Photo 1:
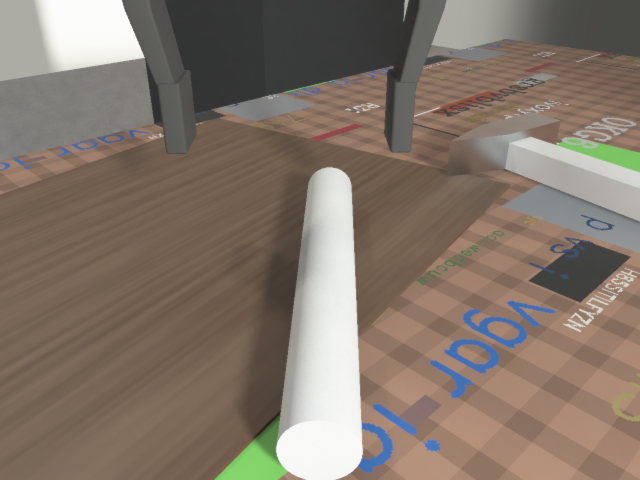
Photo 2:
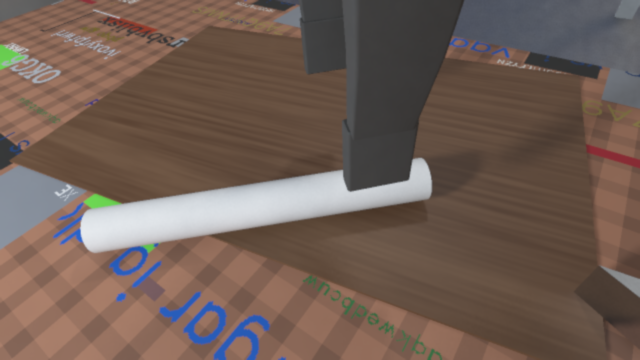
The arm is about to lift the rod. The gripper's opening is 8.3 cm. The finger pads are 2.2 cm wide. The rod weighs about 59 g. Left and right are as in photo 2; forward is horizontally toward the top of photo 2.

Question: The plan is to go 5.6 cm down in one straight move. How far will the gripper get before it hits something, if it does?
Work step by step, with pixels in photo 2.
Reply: Path of the gripper's tip: (346, 113) to (347, 191)
Height above the table: 4.8 cm to -0.8 cm
After 4.9 cm, a finger hits the table at (396, 248).
Answer: About 4.9 cm
